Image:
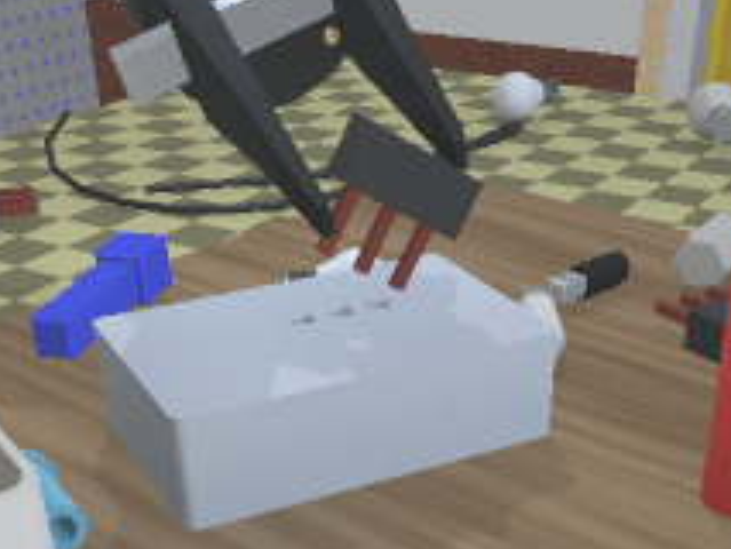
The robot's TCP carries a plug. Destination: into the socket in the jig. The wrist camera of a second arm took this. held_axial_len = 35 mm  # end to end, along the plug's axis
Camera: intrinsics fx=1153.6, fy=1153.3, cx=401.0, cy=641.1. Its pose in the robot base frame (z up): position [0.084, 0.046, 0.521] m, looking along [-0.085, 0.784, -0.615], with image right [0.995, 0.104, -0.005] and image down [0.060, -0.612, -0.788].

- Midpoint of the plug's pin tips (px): (359, 271)
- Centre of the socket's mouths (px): (340, 311)
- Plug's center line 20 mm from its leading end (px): (393, 202)
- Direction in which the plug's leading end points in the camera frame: [-0.46, 0.80, 0.37]
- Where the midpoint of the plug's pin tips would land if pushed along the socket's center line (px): (360, 313)
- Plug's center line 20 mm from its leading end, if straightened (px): (357, 196)

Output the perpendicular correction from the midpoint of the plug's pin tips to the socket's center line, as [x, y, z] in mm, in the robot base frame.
[-6.0, 1.0, 0.0]

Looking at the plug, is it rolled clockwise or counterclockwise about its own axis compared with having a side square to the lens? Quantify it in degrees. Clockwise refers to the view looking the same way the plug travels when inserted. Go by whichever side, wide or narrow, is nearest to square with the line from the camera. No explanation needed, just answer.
25 deg counterclockwise

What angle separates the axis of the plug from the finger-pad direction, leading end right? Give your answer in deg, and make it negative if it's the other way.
-49

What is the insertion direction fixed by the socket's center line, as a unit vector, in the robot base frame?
[0.00, 0.00, -1.00]

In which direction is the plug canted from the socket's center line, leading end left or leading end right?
Left

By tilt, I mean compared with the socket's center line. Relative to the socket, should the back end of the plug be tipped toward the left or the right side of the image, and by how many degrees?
Toward the left side, 29 degrees

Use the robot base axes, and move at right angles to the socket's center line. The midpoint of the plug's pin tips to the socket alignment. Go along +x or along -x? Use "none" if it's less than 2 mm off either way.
-x

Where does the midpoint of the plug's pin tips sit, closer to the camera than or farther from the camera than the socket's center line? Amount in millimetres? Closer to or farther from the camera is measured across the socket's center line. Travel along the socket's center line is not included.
Unclear from this view: somewhere between 6.0 mm closer and 5.0 mm farther. I'd look again from closer, or from another side.

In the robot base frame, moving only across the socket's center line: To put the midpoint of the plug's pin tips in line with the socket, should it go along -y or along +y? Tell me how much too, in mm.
Unclear from this view: somewhere between 7.0 mm -y and 4.0 mm +y. A closer look or another angle would help.

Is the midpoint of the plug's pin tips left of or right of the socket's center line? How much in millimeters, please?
5.8 mm right

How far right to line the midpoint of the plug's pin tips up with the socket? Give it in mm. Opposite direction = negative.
-5.8

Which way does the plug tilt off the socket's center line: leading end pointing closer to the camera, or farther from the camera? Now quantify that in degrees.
12 deg closer

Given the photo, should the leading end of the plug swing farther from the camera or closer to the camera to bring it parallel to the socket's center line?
Farther
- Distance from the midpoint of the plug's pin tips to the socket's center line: 6.1 mm
